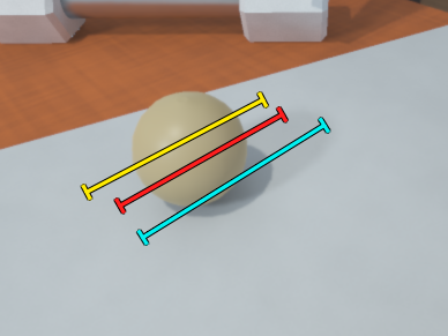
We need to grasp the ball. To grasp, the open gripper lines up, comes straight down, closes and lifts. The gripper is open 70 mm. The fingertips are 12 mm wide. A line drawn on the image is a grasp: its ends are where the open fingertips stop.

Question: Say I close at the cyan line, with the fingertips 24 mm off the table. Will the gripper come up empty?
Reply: Yes
